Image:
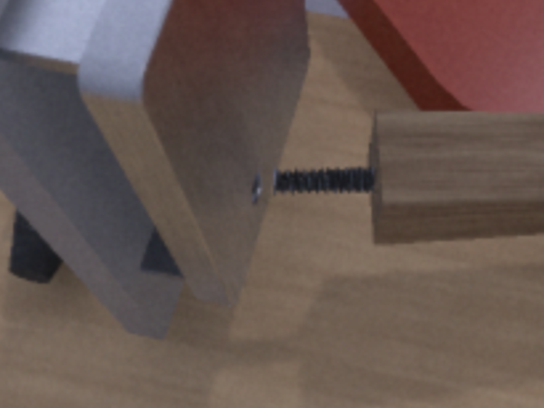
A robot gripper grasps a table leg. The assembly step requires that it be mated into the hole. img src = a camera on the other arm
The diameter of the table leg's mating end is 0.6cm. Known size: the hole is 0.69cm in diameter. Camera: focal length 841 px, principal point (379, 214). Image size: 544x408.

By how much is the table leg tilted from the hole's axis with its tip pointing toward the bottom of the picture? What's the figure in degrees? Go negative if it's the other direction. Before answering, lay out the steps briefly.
Tip at (273, 182)
50 mm back along its center line: (509, 176)
If it were straight, that would be at (512, 229)
The difference has a component of 53.6 px toward the top of the picture
At about 4.81 px/mm, that's 53.6 / 4.81 = 11.1 mm
Its tail end leans asin(11.1 / 50) = 13° that way, so its tip points toward the bottom of the picture
Answer: 13
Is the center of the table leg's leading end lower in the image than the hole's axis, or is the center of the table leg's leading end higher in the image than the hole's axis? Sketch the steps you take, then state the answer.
Tip at (273, 182), hole at (257, 186)
Gap along the axis ≈ 2.9 mm
Pushed straight in, it lands at (259, 179)
Its miss has a component of 7.8 px toward the top of the picture
Scale that way ≈ 4.84 px/mm
Offset = 7.8 / 4.84 = 1.6 mm
Answer: Higher
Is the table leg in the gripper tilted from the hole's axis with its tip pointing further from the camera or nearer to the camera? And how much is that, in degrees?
Nearer, 11 deg
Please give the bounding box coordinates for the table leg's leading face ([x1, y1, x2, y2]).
[272, 168, 273, 196]
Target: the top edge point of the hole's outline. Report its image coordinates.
(260, 170)
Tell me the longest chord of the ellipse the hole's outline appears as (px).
33 px
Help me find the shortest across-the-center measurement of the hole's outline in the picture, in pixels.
7 px
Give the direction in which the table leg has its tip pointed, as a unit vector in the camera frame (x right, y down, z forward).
[-0.99, 0.03, -0.11]
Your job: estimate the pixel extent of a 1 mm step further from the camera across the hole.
1.1
